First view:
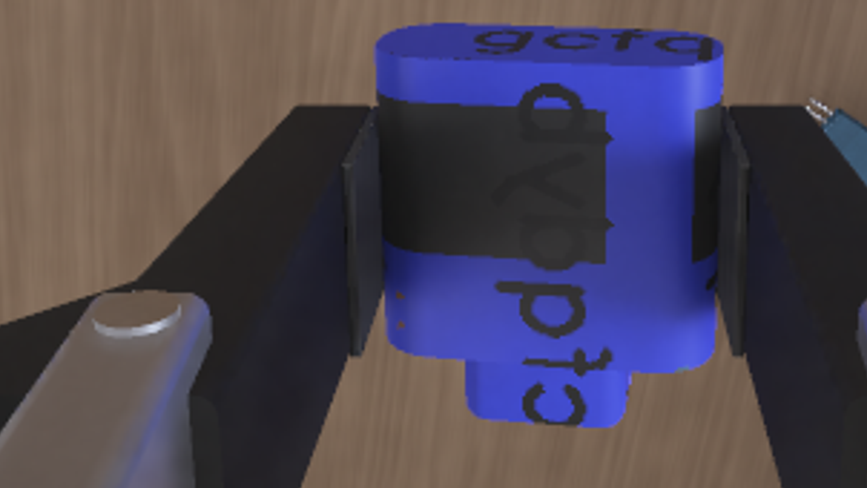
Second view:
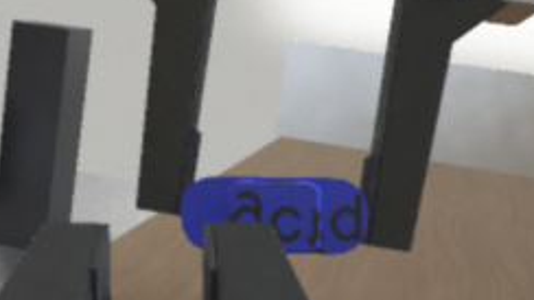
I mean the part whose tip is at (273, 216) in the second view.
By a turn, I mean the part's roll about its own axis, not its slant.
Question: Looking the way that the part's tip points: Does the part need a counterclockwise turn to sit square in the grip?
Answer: Yes
